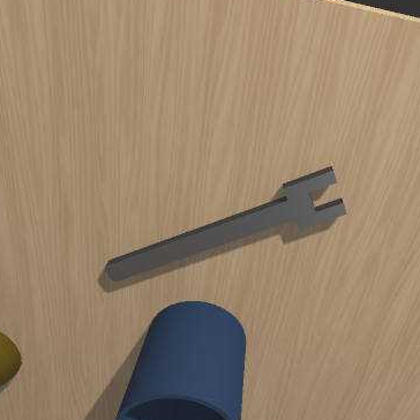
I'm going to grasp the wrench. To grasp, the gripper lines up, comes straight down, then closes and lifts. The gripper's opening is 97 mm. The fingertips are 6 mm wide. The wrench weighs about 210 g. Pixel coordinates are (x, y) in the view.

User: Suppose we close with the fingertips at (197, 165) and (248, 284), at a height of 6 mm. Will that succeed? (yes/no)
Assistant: yes
